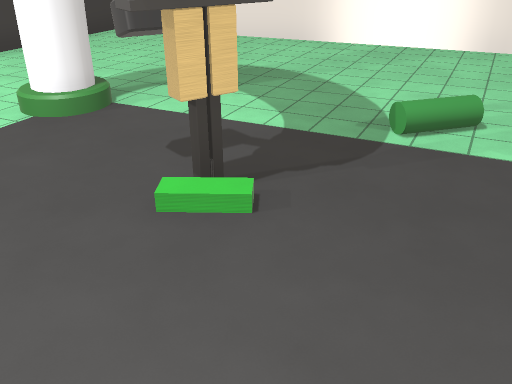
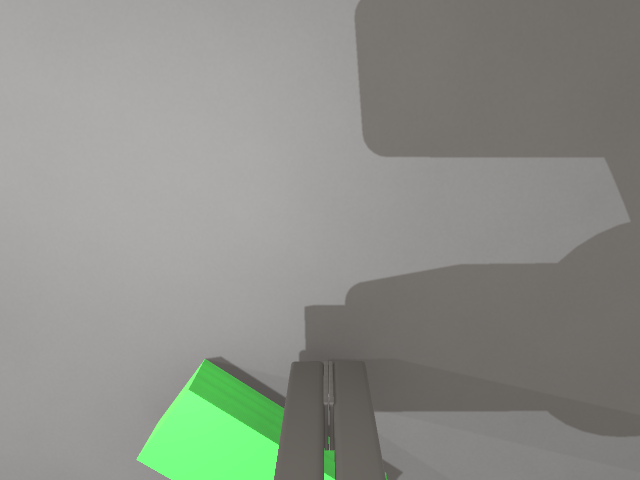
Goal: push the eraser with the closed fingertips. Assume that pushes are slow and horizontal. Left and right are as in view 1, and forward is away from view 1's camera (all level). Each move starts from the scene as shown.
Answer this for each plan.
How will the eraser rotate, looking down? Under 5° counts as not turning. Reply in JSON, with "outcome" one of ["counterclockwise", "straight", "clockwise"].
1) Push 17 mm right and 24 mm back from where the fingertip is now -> {"outcome": "clockwise"}
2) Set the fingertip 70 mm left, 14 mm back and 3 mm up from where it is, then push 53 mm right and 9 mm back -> {"outcome": "straight"}
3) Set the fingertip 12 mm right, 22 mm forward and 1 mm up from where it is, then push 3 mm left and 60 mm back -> {"outcome": "clockwise"}
